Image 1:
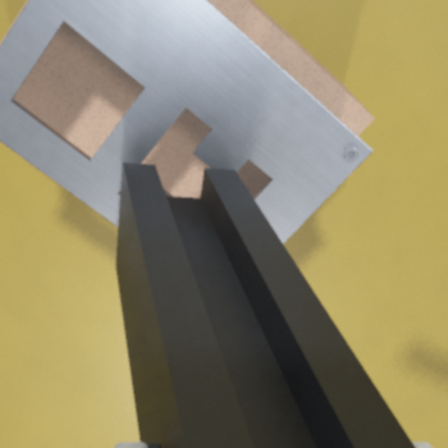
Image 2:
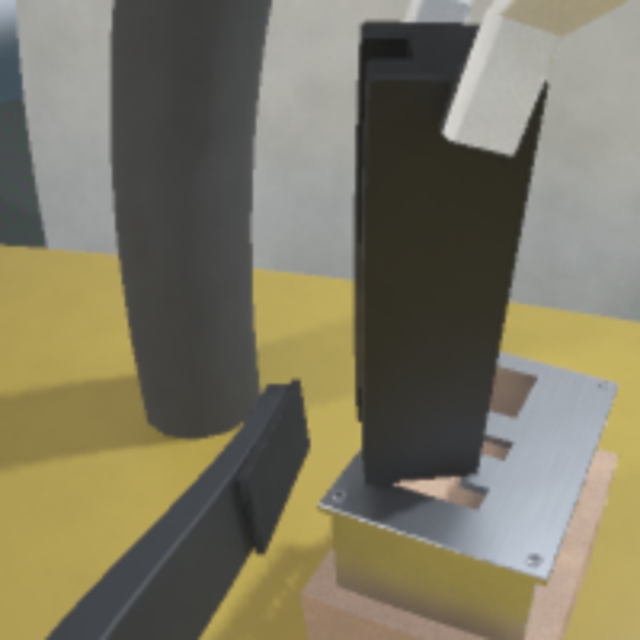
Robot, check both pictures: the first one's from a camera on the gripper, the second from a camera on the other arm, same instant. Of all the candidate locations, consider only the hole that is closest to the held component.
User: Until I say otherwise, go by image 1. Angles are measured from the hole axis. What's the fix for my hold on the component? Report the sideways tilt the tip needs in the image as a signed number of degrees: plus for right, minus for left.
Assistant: 11°
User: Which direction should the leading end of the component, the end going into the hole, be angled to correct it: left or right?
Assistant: right
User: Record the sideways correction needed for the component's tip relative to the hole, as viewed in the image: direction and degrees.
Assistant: Right, 11°
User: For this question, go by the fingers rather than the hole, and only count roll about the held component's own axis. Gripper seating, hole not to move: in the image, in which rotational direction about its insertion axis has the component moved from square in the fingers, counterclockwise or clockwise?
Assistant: Clockwise
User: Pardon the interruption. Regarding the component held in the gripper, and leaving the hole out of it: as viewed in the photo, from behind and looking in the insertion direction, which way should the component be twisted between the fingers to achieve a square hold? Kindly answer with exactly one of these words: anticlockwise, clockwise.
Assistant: anticlockwise
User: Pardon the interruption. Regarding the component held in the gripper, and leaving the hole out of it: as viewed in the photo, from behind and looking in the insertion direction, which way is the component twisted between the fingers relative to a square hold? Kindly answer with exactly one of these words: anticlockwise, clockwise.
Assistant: clockwise
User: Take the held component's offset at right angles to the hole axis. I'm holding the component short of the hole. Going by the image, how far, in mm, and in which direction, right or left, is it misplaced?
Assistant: 6.2 mm, left
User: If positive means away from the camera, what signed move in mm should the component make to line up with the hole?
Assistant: -10.3 mm
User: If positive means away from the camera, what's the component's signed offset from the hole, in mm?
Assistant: +10.3 mm
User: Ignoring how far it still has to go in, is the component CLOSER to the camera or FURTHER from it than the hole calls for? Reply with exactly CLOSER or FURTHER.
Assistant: FURTHER
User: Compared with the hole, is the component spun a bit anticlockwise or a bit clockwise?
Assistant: anticlockwise
